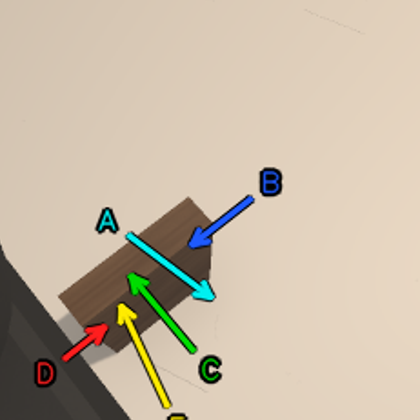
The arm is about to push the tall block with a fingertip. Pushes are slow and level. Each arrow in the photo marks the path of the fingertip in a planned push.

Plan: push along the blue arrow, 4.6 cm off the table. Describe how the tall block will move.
It slides along with almost no turn.
